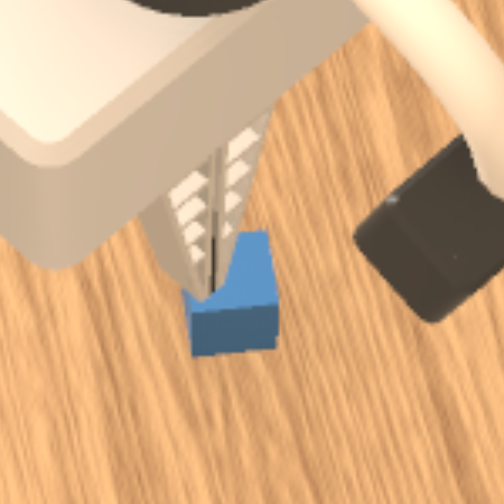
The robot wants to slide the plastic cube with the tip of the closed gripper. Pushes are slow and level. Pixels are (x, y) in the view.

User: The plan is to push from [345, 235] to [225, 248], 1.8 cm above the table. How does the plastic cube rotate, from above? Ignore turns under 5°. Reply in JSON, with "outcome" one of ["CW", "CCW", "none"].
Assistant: {"outcome": "CCW"}
